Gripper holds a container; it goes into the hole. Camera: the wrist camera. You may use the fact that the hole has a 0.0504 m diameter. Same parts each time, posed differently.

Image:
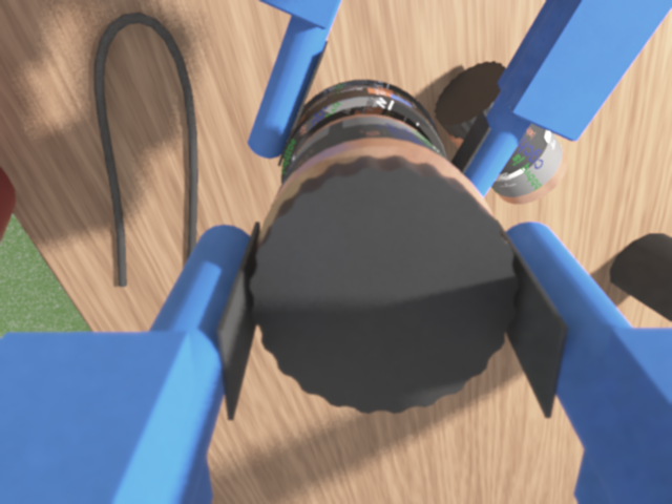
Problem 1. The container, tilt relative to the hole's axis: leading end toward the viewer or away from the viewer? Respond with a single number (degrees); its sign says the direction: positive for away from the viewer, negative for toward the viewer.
6
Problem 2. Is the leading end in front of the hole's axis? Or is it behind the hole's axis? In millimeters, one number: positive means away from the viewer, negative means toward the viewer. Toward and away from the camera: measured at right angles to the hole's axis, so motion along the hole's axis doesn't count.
-2.6
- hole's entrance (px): [364, 182]
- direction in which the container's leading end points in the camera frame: [0.01, -0.32, 0.95]

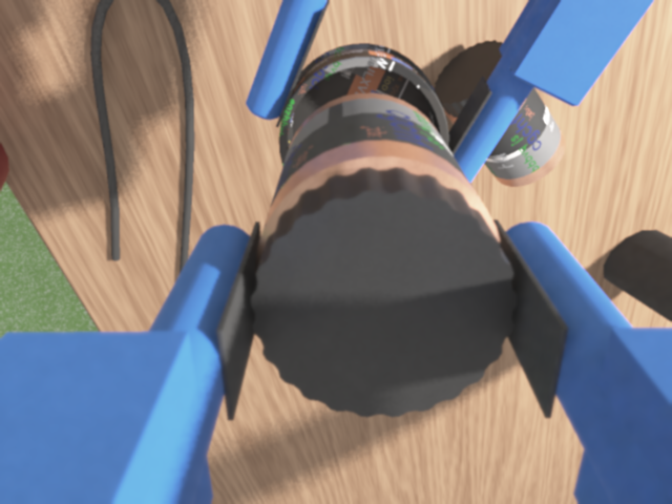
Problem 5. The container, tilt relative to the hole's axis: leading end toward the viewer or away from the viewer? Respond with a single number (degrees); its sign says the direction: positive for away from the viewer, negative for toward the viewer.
0
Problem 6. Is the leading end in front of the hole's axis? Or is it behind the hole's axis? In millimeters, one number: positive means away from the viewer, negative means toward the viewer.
2.4
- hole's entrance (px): [363, 146]
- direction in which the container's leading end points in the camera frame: [0.00, -0.43, 0.90]
